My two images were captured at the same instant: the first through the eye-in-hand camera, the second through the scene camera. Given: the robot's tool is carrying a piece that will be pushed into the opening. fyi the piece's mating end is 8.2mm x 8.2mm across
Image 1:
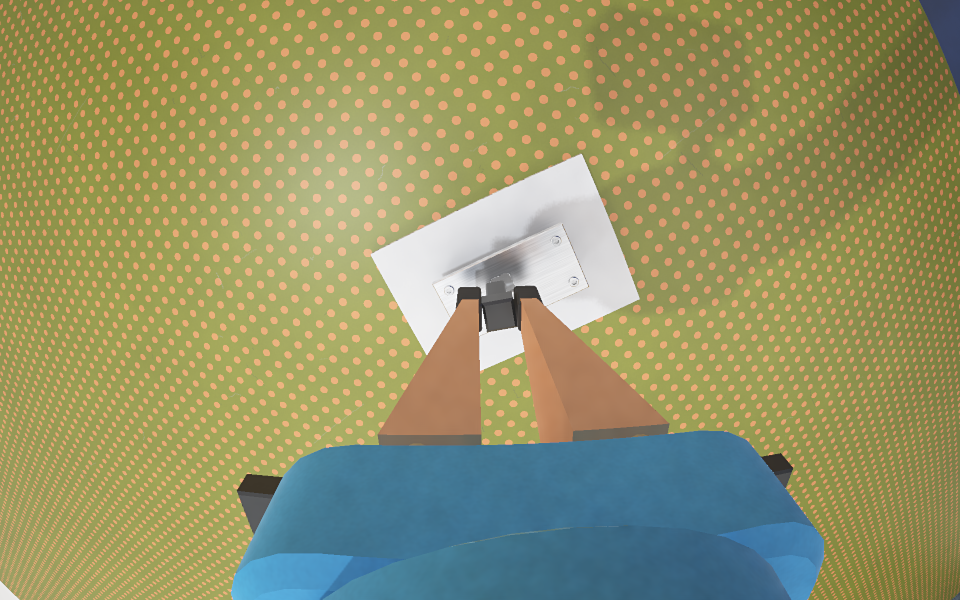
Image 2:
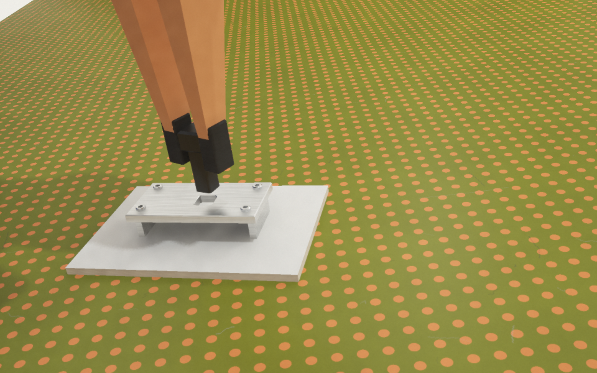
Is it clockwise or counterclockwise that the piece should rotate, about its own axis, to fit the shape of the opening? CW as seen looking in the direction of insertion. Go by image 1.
counterclockwise

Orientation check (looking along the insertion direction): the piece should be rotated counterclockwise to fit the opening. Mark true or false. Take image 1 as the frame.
True

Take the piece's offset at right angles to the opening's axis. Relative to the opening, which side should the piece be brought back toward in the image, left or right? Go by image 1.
Right

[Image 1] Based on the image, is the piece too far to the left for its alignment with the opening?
Yes

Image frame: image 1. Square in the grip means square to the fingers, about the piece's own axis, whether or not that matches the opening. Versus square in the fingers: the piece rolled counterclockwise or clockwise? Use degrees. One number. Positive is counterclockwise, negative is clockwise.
+9.4
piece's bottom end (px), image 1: (496, 291)
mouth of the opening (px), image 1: (503, 285)
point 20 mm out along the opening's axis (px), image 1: (505, 300)
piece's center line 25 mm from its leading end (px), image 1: (499, 311)
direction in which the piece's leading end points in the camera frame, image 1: [-0.01, -0.32, 0.95]
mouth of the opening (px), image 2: (205, 200)
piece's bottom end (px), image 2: (208, 188)
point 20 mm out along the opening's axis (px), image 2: (197, 160)
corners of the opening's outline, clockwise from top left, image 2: (199, 195), (217, 195), (211, 205), (193, 205)
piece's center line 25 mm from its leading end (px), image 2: (197, 137)
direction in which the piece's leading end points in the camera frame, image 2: [0.11, 0.88, 0.47]
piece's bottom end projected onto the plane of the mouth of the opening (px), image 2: (210, 201)
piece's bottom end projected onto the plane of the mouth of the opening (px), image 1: (495, 286)
